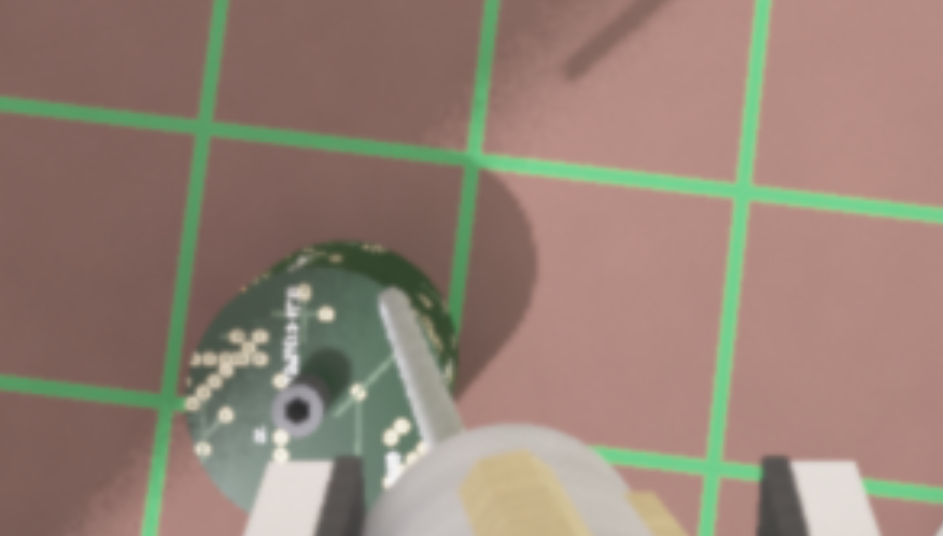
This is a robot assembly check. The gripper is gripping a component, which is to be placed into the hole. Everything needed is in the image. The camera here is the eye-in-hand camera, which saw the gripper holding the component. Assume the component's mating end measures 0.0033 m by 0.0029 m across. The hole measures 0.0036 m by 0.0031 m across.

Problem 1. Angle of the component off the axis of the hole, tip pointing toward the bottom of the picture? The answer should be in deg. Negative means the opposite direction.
0
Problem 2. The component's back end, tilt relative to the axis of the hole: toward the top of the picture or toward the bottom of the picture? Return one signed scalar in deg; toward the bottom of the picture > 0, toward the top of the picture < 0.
0
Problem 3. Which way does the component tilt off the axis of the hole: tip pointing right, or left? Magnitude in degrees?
Left, 14 degrees
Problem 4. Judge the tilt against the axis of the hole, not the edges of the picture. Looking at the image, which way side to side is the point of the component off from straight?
Left
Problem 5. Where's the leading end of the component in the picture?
[391, 300]
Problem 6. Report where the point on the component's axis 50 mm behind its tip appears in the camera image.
[447, 442]
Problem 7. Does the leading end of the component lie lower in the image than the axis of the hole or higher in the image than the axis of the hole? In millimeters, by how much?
Higher, 17 mm
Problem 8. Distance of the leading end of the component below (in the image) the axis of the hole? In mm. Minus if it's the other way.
-17
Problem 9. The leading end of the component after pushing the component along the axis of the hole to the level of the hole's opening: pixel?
[404, 280]
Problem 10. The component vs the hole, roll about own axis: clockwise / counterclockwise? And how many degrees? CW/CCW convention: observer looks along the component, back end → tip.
Can't tell exactly from this view: probably between 13 degrees clockwise and 18 degrees counterclockwise. I'd look again from closer, or from another side.
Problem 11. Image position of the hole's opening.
[297, 411]
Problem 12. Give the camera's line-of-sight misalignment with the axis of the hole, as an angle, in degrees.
22 degrees
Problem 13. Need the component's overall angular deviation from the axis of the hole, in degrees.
14 degrees
